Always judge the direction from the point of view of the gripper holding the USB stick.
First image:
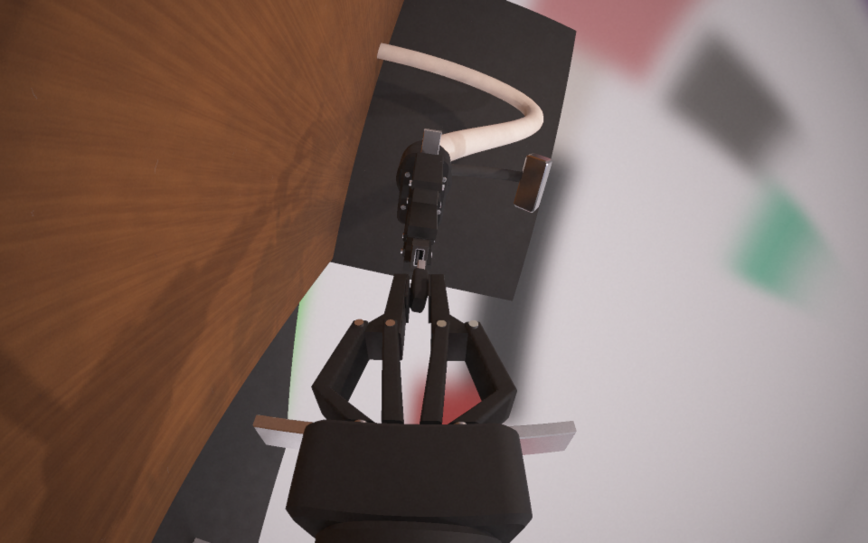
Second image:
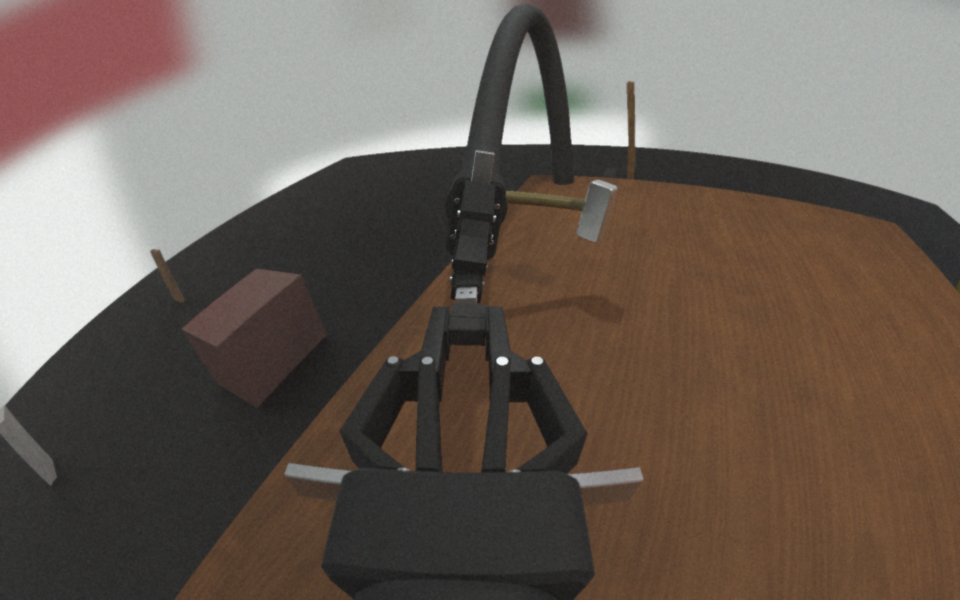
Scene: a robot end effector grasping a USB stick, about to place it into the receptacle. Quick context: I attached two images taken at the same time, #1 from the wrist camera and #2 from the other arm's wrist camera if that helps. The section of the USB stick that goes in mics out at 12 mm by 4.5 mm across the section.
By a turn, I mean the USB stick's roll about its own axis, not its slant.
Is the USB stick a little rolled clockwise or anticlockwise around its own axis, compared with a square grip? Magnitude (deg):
clockwise, 12°
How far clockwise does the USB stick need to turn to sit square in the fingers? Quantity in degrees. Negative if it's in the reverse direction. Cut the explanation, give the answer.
-12
